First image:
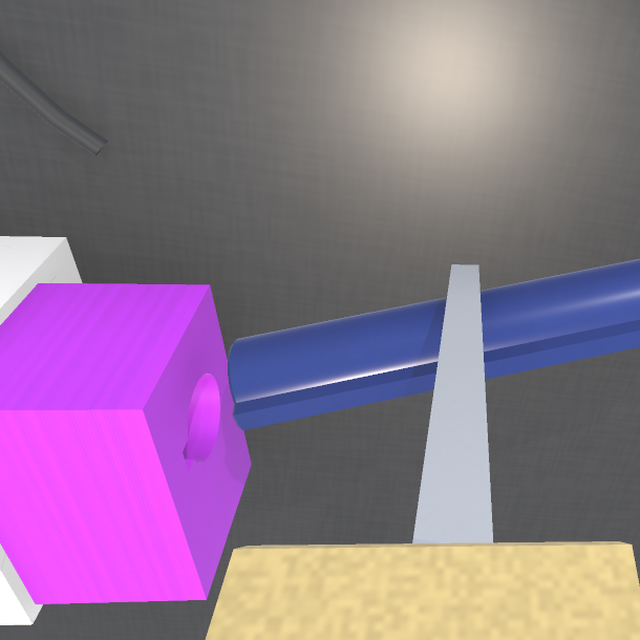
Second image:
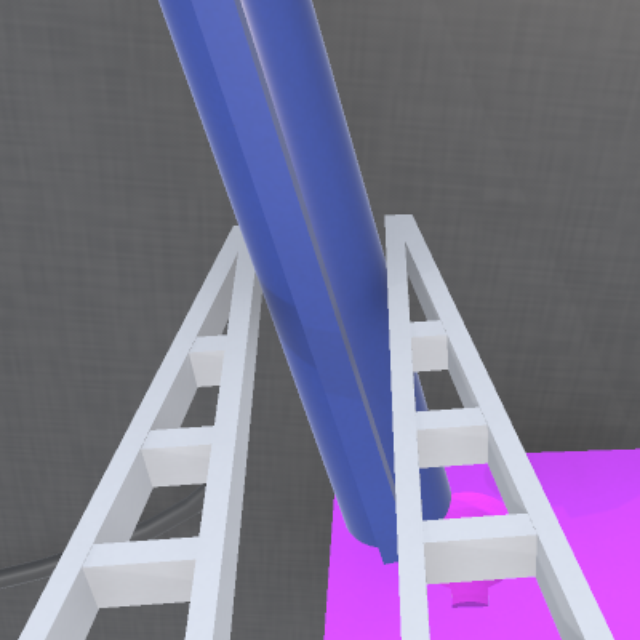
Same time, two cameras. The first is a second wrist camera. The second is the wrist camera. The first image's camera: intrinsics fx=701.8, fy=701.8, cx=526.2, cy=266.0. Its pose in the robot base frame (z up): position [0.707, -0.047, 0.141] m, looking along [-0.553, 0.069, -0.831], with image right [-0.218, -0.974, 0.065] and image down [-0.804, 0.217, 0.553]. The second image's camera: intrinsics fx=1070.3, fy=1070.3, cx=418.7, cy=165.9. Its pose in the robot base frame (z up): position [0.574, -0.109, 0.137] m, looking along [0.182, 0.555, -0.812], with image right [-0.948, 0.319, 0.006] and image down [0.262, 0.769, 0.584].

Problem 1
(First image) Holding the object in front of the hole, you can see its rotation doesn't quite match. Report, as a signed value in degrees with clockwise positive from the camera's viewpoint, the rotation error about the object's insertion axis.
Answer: -3 degrees

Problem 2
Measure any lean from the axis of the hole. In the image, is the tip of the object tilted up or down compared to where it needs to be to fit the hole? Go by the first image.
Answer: down

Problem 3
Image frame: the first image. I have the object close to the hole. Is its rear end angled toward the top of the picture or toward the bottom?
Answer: Top

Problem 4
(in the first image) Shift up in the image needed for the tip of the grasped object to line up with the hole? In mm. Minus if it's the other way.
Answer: -7.4

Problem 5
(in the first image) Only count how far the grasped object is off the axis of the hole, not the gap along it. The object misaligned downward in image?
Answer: No

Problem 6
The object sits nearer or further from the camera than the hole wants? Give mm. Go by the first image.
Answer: Nearer, 7.7 mm.

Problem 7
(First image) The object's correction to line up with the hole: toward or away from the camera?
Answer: Away
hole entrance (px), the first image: (204, 417)
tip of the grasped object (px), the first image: (242, 381)
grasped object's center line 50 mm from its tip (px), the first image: (484, 331)
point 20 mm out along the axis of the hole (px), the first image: (301, 417)
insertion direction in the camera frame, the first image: [-1.00, -0.01, -0.09]
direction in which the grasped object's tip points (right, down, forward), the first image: [-0.98, 0.19, -0.09]
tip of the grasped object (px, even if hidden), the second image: (398, 506)
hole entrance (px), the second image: (467, 539)
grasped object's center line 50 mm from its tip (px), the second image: (315, 246)
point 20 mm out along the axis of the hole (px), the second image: (464, 459)
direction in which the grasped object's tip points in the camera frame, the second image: [0.22, 0.85, 0.47]
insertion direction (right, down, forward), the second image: [0.05, 0.81, 0.58]
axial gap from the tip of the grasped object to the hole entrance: 9.5 mm
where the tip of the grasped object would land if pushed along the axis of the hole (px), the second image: (401, 543)
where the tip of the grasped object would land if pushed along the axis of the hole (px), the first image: (194, 381)
